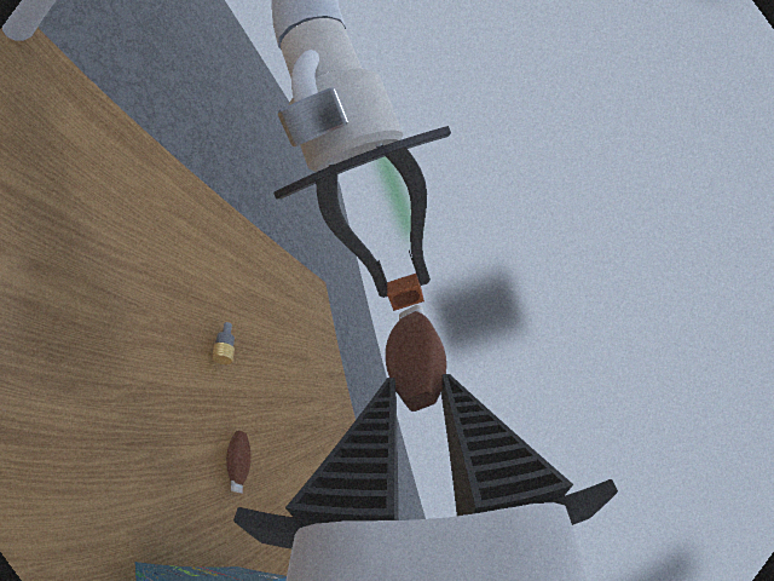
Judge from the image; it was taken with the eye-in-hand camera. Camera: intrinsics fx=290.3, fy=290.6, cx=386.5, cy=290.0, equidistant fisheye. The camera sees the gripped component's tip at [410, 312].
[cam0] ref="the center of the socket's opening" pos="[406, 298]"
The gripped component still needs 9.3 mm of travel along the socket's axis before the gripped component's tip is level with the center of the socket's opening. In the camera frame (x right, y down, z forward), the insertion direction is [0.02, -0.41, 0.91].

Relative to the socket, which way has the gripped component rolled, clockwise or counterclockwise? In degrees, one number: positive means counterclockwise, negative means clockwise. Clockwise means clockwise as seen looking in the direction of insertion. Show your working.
Across its tip, its midline runs from [400, 317] to [421, 307]
Matched to the socket, that would run from [399, 315] to [421, 309]
So it's rolled about 10° counterclockwise
Answer: 10
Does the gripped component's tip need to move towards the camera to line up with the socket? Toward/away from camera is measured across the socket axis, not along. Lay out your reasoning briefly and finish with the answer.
Tip at [410, 312], socket at [406, 298]
Gap along the axis ≈ 9.3 mm
Pushed straight in, it lands at [409, 306]
Its miss has a component of 7.7 px away from the camera
Scale that way ≈ 1.31 px/mm
Offset = 7.7 / 1.31 = 5.9 mm
Answer: yes
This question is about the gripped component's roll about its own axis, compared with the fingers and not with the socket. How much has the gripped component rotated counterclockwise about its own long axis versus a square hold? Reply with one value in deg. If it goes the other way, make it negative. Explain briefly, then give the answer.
Across its tip, its midline runs from [400, 317] to [421, 307]
Square in the fingers, that would run from [398, 313] to [422, 311]
So it's rolled about 25° counterclockwise
Answer: 25
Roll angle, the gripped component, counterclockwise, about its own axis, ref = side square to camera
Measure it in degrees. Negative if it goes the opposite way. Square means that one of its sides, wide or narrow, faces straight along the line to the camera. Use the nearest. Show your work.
Across its tip, its midline runs from [400, 317] to [421, 307]
Square to the camera, that would run from [398, 313] to [422, 311]
So it's rolled about 21° counterclockwise
Answer: 21
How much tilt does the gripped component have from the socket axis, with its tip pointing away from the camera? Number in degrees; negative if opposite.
-1
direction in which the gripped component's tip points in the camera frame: [0.01, -0.42, 0.91]
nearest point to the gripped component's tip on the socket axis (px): [406, 304]
